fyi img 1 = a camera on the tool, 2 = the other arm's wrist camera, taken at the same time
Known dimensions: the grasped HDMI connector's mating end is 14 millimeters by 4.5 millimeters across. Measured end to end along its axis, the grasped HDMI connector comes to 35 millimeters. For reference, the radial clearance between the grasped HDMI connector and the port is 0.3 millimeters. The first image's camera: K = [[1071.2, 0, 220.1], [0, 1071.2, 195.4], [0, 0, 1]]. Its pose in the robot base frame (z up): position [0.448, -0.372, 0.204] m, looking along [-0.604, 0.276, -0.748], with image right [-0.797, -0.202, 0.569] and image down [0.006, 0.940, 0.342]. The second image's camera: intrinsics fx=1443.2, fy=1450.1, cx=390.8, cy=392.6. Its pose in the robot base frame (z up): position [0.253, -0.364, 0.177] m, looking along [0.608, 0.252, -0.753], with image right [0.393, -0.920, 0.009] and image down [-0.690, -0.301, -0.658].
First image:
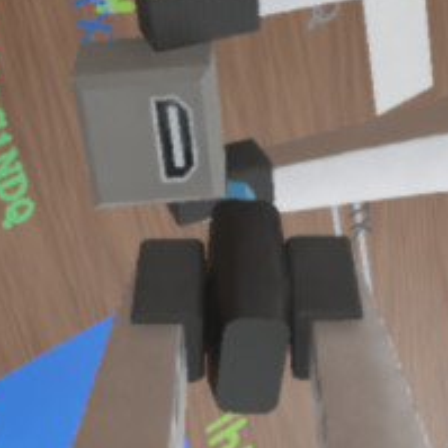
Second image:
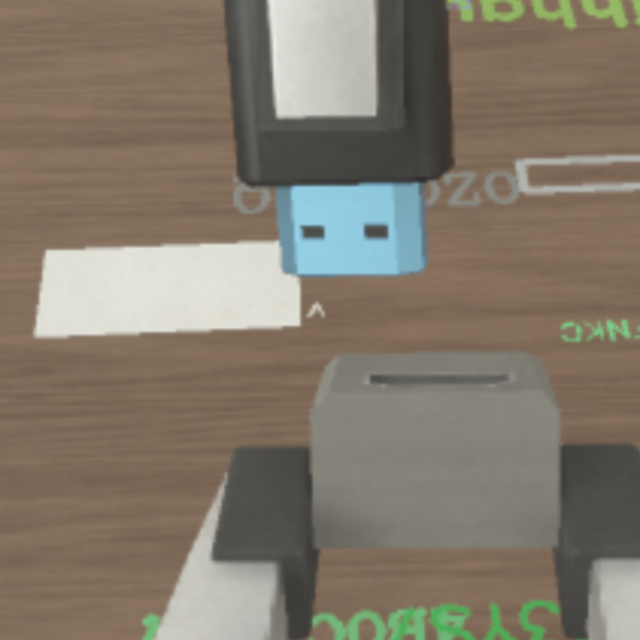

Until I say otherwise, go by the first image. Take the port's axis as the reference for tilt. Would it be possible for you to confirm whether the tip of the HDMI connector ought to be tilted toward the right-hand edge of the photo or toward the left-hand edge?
It ought to be tilted toward the right-hand edge.
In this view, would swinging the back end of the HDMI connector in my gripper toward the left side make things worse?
No
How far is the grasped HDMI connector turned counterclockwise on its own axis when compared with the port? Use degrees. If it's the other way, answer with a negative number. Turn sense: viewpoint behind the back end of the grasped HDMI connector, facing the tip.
-11
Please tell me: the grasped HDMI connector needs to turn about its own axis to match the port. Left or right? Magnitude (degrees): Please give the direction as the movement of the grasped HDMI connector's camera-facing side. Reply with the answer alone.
left, 11°
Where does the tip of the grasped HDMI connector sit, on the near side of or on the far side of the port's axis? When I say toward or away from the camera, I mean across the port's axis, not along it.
far side
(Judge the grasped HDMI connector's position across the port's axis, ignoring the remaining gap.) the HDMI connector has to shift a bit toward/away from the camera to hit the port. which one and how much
toward, 7.0 mm
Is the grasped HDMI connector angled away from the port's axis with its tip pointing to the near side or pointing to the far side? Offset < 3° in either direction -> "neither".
neither
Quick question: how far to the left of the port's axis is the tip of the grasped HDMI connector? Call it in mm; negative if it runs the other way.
-10.4
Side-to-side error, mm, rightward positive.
10.4 mm
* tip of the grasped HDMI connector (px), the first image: [237, 218]
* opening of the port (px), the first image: [175, 139]
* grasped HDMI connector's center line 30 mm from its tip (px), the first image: [249, 343]
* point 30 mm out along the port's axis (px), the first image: [166, 239]
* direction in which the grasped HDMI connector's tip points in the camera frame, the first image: [-0.04, -0.54, 0.84]
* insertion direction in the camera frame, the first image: [0.01, -0.52, 0.86]
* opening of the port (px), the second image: [439, 380]
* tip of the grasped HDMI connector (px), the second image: [352, 272]
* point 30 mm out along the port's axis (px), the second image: [437, 85]
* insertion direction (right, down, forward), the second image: [0.02, 0.97, 0.23]
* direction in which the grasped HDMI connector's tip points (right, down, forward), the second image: [0.05, 0.96, 0.27]
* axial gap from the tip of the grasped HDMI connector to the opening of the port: 12.8 mm
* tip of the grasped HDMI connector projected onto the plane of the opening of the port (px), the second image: [355, 402]
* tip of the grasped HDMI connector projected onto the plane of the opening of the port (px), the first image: [236, 178]
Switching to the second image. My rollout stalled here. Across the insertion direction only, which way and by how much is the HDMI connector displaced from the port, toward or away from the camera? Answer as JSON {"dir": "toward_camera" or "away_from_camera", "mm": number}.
{"dir": "toward_camera", "mm": 9.1}
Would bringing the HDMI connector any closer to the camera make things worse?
Yes
